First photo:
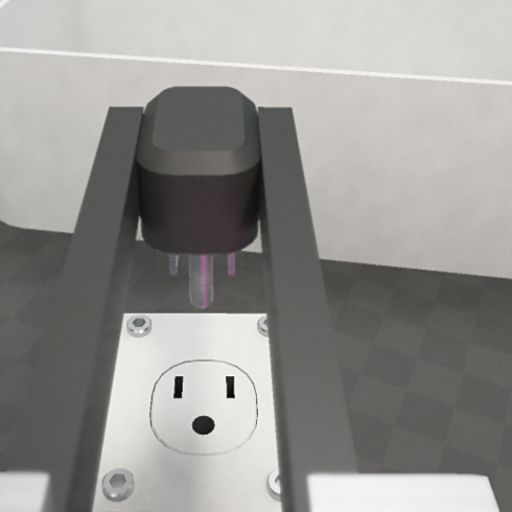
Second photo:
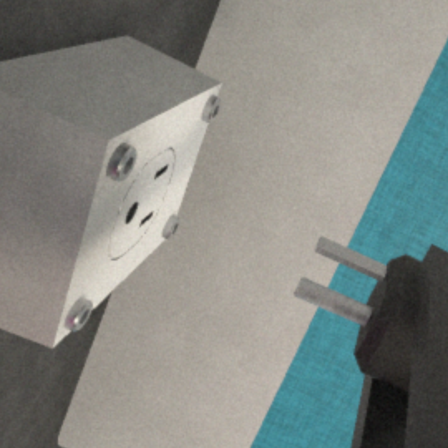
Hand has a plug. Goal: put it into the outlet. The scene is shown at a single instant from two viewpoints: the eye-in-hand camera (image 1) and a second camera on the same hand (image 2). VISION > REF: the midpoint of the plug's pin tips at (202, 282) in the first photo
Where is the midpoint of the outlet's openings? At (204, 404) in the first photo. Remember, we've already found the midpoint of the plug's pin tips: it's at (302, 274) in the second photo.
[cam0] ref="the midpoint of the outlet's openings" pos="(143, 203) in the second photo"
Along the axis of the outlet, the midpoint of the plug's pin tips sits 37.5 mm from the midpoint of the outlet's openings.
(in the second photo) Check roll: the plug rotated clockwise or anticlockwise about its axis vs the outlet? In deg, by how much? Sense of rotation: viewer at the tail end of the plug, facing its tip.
0 degrees
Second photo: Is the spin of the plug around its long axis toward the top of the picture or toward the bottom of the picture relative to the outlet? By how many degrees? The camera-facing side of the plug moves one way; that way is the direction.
0 degrees
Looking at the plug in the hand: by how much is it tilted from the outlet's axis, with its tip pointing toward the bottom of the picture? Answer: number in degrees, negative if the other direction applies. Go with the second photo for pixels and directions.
0
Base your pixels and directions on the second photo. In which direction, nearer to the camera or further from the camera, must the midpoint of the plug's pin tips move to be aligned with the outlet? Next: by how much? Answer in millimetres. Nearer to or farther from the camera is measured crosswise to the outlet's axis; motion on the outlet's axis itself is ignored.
0.1 mm further
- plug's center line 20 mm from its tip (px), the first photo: (200, 206)
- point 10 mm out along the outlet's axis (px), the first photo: (203, 374)
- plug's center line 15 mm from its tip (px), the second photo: (361, 300)
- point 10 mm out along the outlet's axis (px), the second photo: (188, 223)
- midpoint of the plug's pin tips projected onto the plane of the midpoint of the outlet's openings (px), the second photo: (143, 203)
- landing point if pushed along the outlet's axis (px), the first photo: (203, 404)
